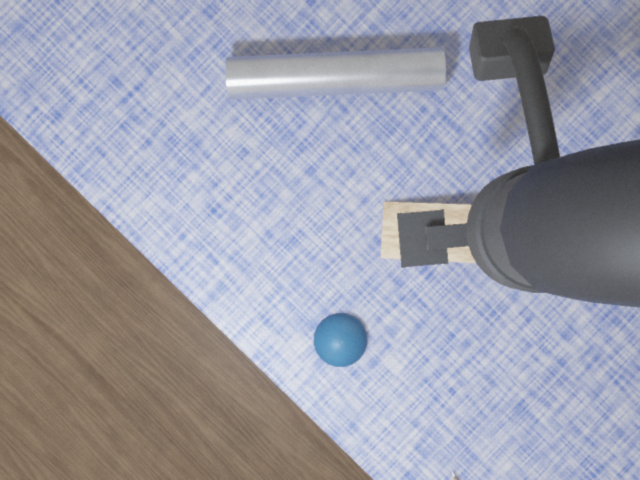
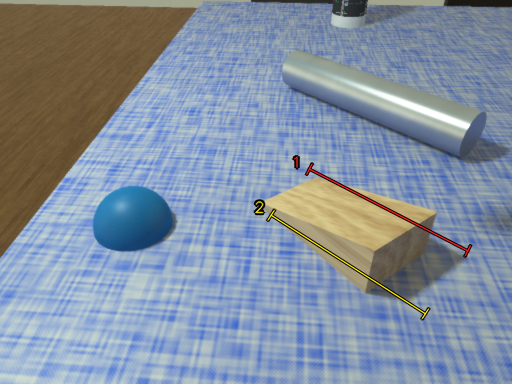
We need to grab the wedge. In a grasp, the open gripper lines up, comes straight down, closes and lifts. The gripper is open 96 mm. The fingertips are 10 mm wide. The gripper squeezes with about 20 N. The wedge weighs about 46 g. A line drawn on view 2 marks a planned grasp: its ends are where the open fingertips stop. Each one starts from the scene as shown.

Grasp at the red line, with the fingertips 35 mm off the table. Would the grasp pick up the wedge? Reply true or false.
false

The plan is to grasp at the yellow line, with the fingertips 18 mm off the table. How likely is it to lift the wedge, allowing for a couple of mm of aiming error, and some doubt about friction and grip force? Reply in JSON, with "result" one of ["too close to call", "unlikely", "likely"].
{"result": "unlikely"}
